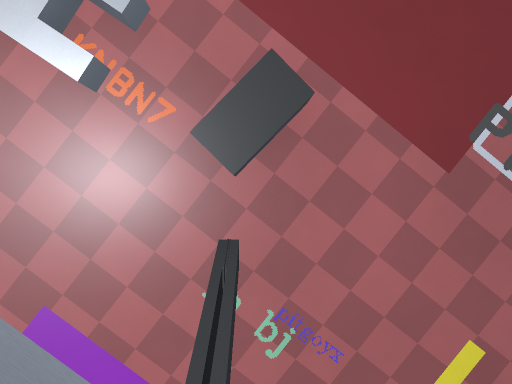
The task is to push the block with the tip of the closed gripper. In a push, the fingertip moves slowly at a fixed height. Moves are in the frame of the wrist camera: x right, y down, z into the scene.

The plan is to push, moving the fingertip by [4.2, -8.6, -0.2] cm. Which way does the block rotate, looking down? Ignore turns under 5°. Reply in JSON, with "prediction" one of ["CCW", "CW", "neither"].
{"prediction": "CCW"}

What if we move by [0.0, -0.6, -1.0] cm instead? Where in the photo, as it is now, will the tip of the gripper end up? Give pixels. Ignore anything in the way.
[227, 244]

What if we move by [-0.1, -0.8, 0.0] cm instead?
[226, 237]

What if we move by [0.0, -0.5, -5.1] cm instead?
[208, 277]
